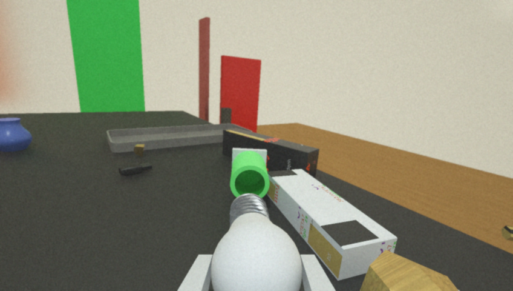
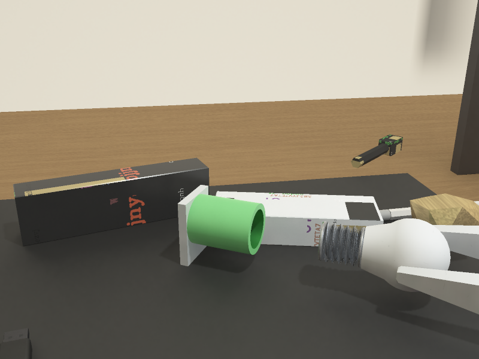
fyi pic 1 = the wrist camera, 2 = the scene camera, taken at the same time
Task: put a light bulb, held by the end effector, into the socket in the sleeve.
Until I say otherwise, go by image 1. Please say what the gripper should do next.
Tilt the light bulb's back end 3° left, pivoting on its leading end. Shift the light bulb 2 mm right and 1 mm to the far side. Then slide it straight in.
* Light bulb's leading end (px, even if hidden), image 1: (248, 209)
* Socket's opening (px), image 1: (249, 184)
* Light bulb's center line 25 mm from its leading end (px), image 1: (251, 231)
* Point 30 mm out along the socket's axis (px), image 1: (250, 200)
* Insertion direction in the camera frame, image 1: [-0.05, -0.27, 0.96]
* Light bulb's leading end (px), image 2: (321, 240)
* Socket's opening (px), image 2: (257, 229)
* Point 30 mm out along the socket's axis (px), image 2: (301, 236)
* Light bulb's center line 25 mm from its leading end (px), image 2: (361, 247)
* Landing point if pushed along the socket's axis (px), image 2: (256, 229)
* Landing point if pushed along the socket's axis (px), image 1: (247, 183)
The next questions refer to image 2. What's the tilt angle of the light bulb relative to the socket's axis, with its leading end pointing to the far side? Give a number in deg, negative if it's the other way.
-3
